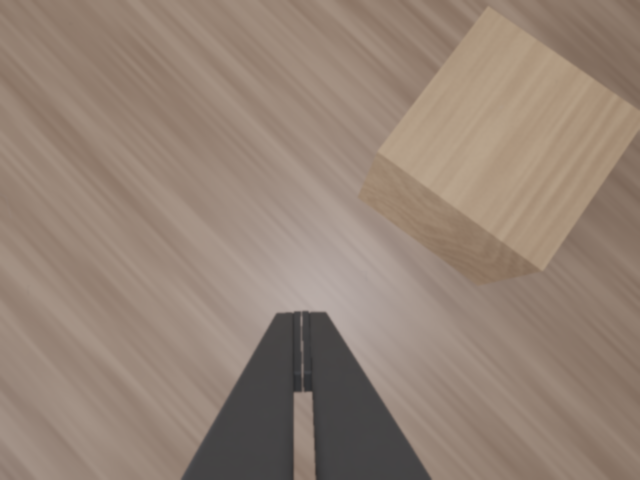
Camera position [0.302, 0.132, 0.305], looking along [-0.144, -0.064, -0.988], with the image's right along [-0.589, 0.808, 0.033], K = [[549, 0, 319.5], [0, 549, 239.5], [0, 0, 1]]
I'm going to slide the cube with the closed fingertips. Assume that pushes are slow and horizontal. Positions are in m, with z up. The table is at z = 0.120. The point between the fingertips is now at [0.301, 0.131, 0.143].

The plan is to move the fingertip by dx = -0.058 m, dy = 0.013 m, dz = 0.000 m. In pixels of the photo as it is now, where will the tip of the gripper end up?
[448, 189]

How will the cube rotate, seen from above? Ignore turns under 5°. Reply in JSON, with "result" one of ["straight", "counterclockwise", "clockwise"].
{"result": "straight"}
